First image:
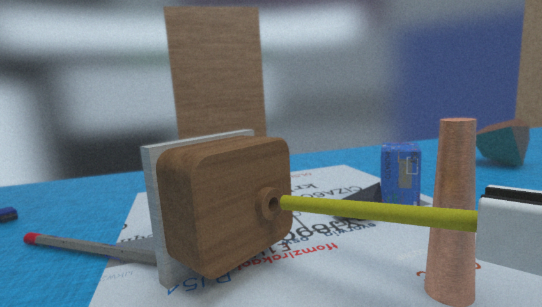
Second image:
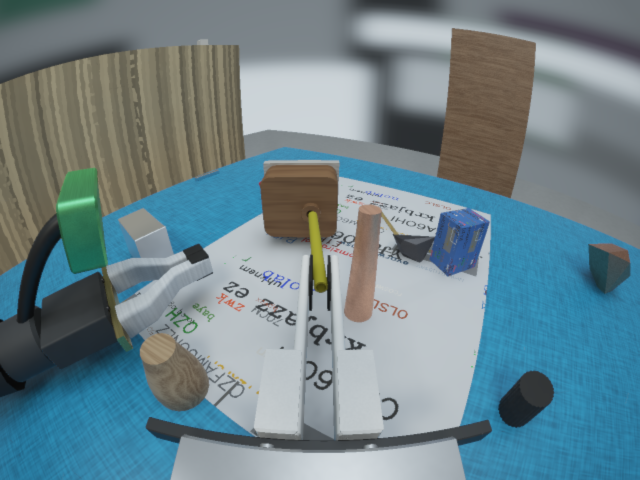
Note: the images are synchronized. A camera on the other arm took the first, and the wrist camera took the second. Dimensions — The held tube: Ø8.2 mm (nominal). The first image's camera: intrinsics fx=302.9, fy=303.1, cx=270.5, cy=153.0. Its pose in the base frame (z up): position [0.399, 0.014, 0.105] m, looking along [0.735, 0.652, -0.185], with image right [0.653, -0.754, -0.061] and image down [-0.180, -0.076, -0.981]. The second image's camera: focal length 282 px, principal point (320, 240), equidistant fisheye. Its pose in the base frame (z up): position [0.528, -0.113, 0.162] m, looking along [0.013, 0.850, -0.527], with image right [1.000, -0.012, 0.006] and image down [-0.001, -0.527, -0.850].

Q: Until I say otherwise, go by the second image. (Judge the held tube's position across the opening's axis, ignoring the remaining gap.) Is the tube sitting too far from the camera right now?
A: No
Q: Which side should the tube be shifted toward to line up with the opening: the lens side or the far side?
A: the far side
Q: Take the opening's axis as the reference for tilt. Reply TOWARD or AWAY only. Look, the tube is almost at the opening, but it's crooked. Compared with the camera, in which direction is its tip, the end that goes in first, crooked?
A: AWAY
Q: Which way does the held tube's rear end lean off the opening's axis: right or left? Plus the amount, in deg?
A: Right, 4°
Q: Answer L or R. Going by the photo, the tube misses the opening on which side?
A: R
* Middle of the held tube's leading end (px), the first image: (284, 202)
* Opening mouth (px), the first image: (273, 204)
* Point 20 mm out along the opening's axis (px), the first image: (301, 211)
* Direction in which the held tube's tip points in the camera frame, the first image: [-0.78, 0.02, 0.63]
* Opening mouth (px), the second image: (310, 214)
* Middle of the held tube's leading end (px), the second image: (312, 215)
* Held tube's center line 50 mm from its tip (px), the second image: (315, 240)
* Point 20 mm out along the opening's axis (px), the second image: (310, 224)
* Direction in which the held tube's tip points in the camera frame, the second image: [-0.07, -0.45, 0.89]
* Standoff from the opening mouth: 6.5 mm
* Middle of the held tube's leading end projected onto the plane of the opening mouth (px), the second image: (312, 212)
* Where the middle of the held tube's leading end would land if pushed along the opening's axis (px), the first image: (275, 200)
